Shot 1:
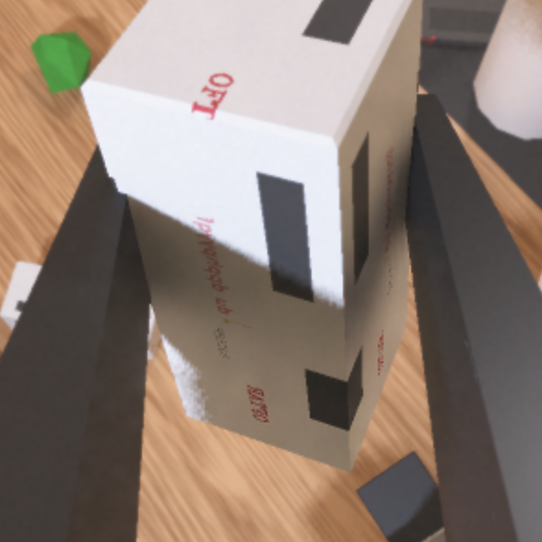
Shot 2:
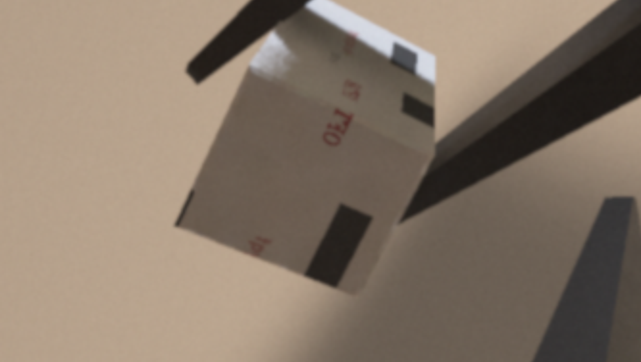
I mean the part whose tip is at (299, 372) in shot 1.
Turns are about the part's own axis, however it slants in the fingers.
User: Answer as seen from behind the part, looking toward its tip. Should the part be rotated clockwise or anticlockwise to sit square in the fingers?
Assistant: anticlockwise
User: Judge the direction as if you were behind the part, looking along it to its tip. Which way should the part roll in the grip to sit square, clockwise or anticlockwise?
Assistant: anticlockwise
